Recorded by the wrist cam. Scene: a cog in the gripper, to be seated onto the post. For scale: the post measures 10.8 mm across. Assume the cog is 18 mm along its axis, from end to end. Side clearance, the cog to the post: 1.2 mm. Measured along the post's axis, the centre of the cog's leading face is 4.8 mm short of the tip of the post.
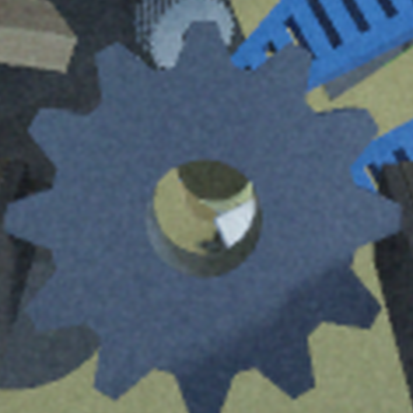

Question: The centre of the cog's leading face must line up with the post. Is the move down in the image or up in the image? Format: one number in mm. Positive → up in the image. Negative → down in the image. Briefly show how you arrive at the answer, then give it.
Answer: Leading end at (204, 202), post at (215, 162)
Gap along the axis ≈ 4.8 mm
Pushed straight on, it lands at (206, 203)
Its miss has a component of 41.6 px down in the image
Scale that way ≈ 7.33 px/mm
Offset = 41.6 / 7.33 = 5.7 mm
So: 5.7
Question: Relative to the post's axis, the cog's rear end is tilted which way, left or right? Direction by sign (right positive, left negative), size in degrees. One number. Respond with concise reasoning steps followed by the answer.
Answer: Leading end at (204, 202)
10 mm back along its center line: (204, 210)
If it were straight, that would be at (200, 199)
The difference has a component of 3.9 px right
At about 8.21 px/mm, that's 3.9 / 8.21 = 0.5 mm
Its rear end leans asin(0.5 / 10) = 3° that way, so its leading end points left
So: 3
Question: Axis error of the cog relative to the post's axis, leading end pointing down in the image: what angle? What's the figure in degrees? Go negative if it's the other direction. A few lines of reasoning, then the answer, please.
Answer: Leading end at (204, 202)
10 mm back along its center line: (204, 210)
If it were straight, that would be at (200, 199)
The difference has a component of 11.7 px down in the image
At about 8.34 px/mm, that's 11.7 / 8.34 = 1.4 mm
Its rear end leans asin(1.4 / 10) = 8° that way, so its leading end points up in the image
So: -8
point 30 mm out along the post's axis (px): (204, 139)
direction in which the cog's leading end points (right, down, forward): [-0.01, 0.07, 1.00]
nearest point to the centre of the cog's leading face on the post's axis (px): (213, 159)
